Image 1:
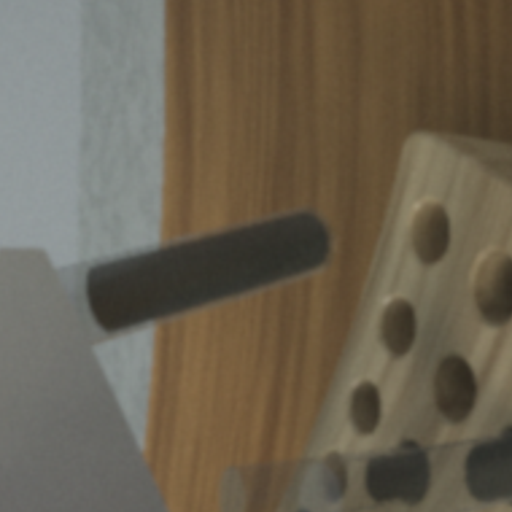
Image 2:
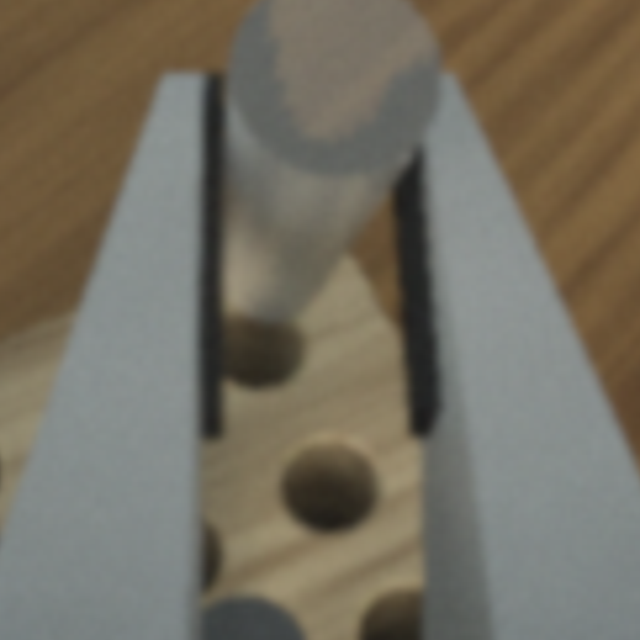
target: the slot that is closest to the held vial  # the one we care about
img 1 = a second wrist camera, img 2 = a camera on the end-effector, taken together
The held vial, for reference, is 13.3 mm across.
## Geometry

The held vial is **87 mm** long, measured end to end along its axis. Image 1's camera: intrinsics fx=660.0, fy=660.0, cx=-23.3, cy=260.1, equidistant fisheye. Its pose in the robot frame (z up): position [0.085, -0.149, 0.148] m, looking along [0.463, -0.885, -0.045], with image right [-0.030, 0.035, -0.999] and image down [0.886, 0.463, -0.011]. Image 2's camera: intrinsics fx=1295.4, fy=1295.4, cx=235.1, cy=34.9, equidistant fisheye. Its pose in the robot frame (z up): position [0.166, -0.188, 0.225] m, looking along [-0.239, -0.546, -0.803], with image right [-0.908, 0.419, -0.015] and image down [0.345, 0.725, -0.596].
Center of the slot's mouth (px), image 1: (427, 232)
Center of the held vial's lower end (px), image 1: (313, 238)
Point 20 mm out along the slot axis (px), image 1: (360, 229)
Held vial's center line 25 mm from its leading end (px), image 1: (217, 267)
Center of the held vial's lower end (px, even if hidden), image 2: (273, 271)
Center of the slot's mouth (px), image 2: (257, 344)
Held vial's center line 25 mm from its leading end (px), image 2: (284, 238)
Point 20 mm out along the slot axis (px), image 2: (257, 289)
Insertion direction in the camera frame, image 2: [0.02, 0.60, 0.80]
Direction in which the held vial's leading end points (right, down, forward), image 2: [-0.02, 0.32, 0.95]
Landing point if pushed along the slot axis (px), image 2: (271, 372)
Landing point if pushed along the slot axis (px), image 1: (439, 242)
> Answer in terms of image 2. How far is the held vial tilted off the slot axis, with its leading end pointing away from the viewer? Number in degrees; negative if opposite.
18.1
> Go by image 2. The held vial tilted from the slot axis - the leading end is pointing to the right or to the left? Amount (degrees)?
2.1° left
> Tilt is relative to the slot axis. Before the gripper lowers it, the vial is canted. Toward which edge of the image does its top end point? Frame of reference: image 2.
Right
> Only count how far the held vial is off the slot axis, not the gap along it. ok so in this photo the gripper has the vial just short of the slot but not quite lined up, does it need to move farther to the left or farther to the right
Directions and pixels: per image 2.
farther to the left
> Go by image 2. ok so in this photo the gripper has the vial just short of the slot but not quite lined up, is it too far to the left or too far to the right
too far to the right
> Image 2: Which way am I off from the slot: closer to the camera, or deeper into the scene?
Closer to the camera.
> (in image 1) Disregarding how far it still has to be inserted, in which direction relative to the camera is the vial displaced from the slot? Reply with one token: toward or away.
toward
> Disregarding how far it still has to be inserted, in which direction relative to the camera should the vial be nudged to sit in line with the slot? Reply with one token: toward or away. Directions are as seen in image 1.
away
